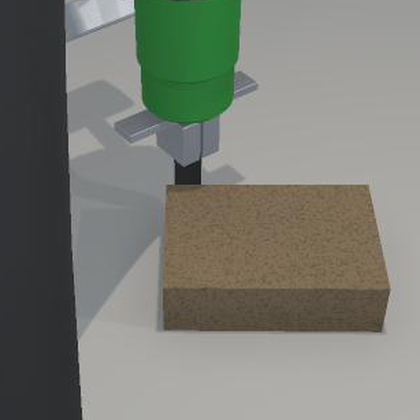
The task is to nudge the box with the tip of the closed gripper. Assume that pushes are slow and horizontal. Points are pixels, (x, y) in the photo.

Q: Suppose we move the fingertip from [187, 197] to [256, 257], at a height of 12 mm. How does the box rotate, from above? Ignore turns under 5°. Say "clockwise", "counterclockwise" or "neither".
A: counterclockwise
